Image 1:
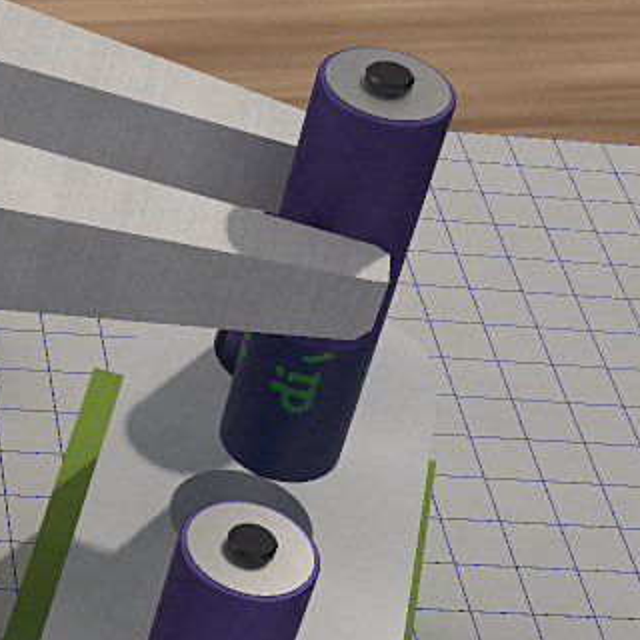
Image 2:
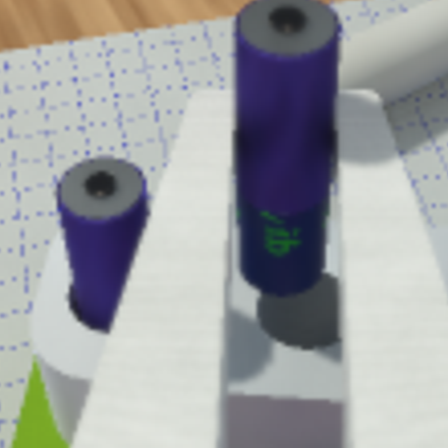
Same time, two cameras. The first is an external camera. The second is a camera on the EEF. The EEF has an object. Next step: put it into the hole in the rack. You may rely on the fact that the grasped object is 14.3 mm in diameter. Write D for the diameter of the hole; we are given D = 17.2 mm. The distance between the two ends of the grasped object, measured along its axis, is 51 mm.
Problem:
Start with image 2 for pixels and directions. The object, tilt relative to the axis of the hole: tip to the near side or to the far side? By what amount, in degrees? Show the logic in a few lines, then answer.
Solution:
If it were straight, the object would be seen about 40° from end-on
It's seen about 39° from end-on
Its rear end leans 40 - 39 = 1° to the near side, so its tip points to the far side
Answer: far side, 1 degree

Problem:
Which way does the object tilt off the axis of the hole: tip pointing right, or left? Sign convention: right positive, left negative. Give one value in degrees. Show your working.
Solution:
Tip at (281, 263)
50 mm back along its center line: (287, 23)
If it were straight, that would be at (283, 19)
The difference has a component of 3.8 px right
At about 7.52 px/mm, that's 3.8 / 7.52 = 0.5 mm
Its rear end leans asin(0.5 / 50) = 1° that way, so its tip points left
Answer: -1

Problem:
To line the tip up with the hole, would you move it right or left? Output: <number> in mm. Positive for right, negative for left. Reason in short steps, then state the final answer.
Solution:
Tip at (281, 263), hole at (307, 308)
Gap along the axis ≈ 9.3 mm
Pushed straight in, it lands at (281, 298)
Its miss has a component of 26.0 px left
Scale that way ≈ 5.92 px/mm
Offset = 26.0 / 5.92 = 4.4 mm
Answer: 4.4

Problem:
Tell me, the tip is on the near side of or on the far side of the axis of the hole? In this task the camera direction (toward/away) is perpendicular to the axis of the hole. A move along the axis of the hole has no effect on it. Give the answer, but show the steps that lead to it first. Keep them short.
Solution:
Image 2: tip at (281, 263), hole at (307, 308)
Image 1: tip at (279, 442), hole at (241, 520)
Let g be the gap along the axis, d the offset away from image 2's camera, and s the offset to the right in image 2
s ≈ -4.4 mm
In image 2 it looks 7.2 mm out along the axis: 0.61 g + 0.79 d + 0.01 s = 7.2
In image 1 it looks 1.5 mm across the axis (right is positive): 0.99 d + 0.11 s = 1.5
Solving: g = 9.3 mm, d = 2.0 mm
Answer: far side
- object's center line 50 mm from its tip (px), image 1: (387, 83)
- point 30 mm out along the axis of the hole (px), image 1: (303, 325)
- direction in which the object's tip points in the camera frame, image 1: [-0.12, 0.73, 0.67]
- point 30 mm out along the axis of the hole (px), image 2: (311, 184)
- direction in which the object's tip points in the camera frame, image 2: [-0.02, 0.72, 0.69]
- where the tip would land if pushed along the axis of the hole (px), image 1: (260, 499)

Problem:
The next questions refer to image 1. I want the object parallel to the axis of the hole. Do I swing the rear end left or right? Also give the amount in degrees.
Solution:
right, 1 degree

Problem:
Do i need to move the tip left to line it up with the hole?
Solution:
yes

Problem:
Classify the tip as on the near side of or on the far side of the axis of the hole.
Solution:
far side

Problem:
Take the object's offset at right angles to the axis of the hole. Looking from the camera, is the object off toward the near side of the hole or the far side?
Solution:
Far side
